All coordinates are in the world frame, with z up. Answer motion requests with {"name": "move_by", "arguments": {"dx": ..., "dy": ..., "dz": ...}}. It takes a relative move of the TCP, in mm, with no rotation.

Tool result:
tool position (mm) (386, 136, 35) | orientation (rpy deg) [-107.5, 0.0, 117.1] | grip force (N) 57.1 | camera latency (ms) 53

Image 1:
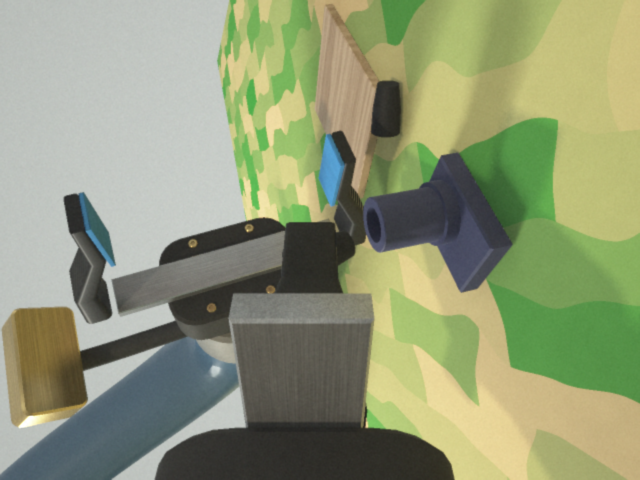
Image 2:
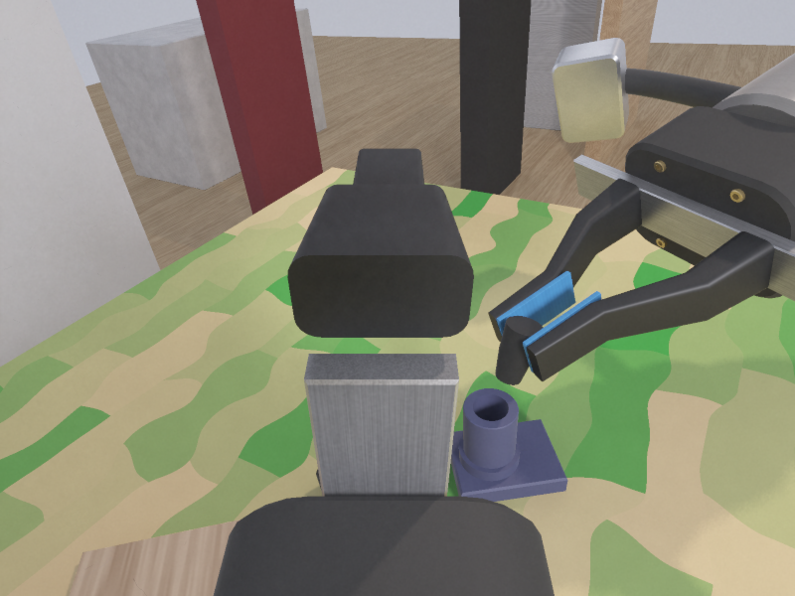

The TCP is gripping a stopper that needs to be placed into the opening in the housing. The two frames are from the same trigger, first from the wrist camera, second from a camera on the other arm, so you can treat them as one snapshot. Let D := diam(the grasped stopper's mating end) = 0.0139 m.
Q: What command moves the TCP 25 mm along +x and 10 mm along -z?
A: {"name": "move_by", "arguments": {"dx": 25, "dy": 0, "dz": -10}}
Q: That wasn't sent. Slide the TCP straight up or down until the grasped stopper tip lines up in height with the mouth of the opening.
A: {"name": "move_by", "arguments": {"dx": 0, "dy": 0, "dz": -14}}
